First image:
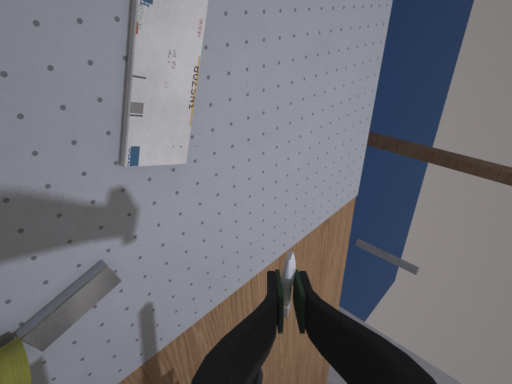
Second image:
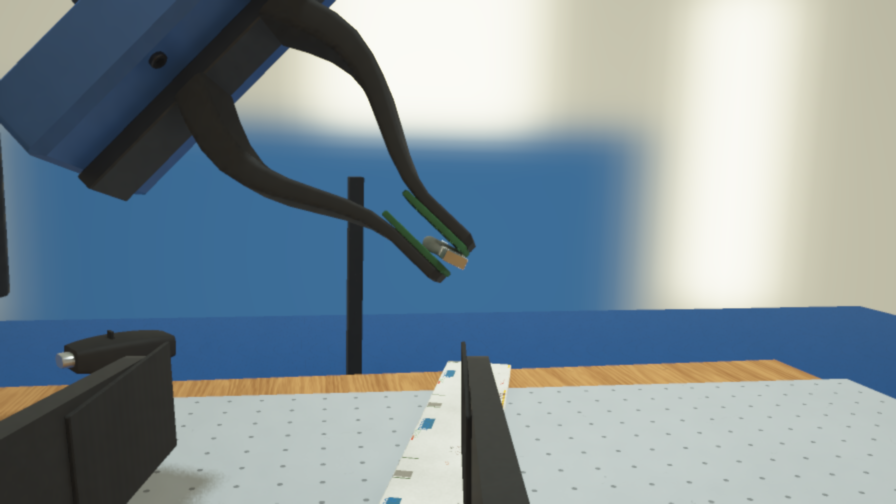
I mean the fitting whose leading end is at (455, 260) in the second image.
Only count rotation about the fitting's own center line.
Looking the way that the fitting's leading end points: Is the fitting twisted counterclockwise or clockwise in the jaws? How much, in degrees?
17.9° clockwise
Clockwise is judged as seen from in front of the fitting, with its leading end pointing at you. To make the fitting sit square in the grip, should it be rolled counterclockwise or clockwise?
Clockwise
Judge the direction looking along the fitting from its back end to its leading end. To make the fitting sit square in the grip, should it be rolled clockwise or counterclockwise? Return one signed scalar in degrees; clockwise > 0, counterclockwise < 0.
-17.9
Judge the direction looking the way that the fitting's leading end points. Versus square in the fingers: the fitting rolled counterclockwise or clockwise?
Clockwise
